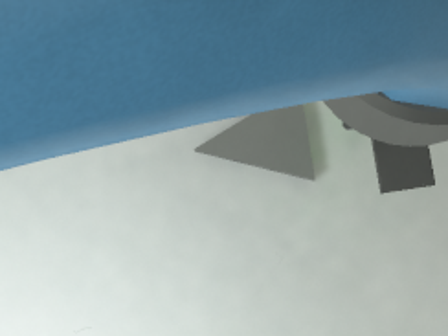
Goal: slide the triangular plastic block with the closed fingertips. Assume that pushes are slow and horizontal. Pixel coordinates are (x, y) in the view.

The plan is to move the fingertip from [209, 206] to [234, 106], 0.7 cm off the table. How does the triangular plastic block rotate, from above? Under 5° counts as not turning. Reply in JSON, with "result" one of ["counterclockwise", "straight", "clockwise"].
{"result": "clockwise"}

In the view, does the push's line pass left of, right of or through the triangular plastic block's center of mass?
Left of it

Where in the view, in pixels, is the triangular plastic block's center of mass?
[269, 139]

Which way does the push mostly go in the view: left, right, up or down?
up
